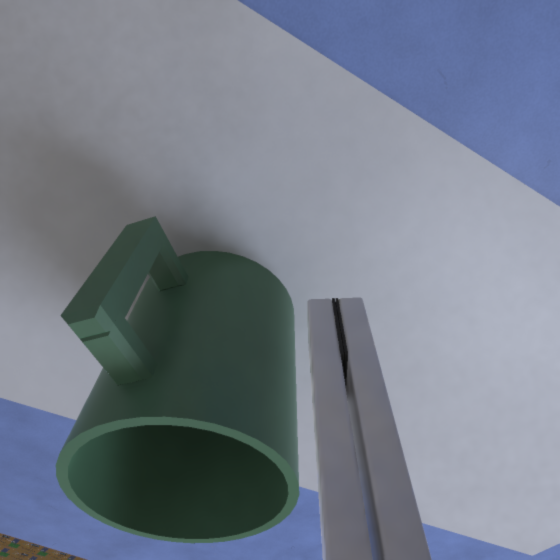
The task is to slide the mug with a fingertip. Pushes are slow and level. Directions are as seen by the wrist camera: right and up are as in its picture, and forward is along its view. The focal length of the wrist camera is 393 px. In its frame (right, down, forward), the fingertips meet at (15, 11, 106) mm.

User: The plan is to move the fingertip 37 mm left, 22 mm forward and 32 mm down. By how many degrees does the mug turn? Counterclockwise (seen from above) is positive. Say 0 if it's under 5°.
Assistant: 0

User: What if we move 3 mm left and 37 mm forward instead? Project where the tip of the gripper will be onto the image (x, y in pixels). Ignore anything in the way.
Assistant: (312, 309)

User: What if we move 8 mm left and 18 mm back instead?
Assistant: (308, 327)

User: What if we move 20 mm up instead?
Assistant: (334, 246)

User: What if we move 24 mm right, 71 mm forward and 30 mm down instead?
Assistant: (366, 371)
